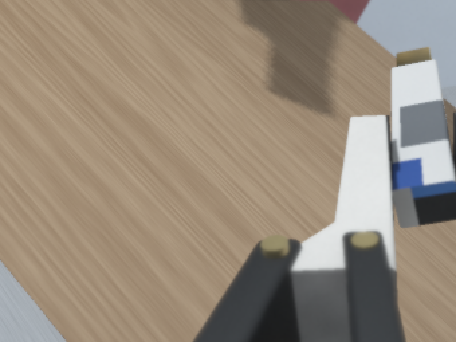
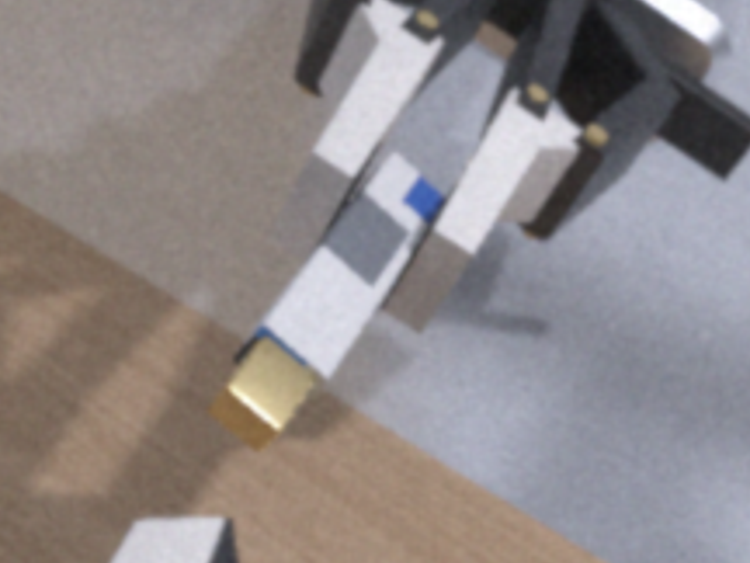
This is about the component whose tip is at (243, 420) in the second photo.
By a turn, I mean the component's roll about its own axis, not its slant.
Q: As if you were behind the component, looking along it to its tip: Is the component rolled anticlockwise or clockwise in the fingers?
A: anticlockwise

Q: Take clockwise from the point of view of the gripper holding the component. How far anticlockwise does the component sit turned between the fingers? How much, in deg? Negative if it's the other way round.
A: 10

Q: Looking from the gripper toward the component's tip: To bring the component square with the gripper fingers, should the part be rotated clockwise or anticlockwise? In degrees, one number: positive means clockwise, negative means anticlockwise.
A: 10

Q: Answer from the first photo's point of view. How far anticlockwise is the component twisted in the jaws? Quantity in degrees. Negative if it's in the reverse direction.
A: 10
